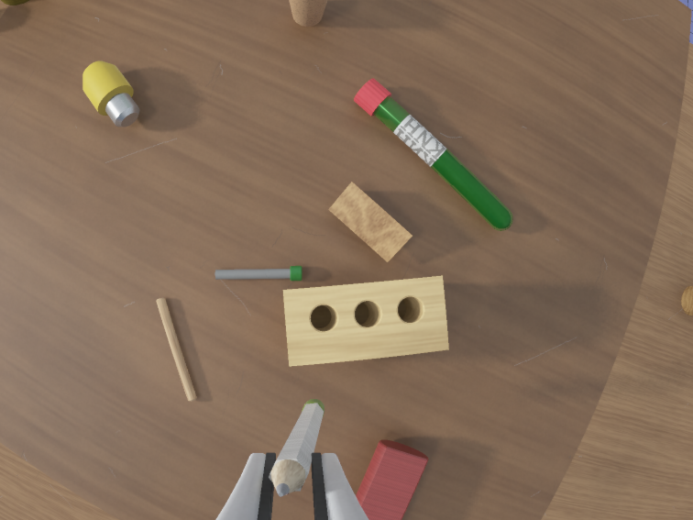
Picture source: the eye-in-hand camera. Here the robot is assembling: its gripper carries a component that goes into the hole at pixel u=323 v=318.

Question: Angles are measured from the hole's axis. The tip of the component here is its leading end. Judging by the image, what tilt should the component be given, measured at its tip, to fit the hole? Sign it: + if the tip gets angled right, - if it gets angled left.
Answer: -5°
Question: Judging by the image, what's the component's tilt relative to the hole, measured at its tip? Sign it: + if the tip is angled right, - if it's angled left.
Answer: 5°
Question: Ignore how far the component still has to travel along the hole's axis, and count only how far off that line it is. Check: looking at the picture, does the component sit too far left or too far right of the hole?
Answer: Too far left
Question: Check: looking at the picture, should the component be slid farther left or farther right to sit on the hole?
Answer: Farther right
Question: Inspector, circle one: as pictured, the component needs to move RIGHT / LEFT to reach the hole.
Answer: Right
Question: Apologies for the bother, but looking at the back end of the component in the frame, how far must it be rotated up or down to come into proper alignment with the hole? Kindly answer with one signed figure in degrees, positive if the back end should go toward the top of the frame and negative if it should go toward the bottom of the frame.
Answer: -3°
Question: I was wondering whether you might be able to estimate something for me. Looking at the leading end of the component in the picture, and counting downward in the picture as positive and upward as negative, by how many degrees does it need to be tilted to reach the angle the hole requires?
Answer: -3°
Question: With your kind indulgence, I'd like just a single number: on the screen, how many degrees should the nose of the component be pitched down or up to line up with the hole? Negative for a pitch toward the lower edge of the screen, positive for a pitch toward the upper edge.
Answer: +3°
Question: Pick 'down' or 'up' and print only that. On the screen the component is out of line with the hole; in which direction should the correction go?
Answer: up
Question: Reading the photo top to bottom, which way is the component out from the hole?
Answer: Toward the bottom
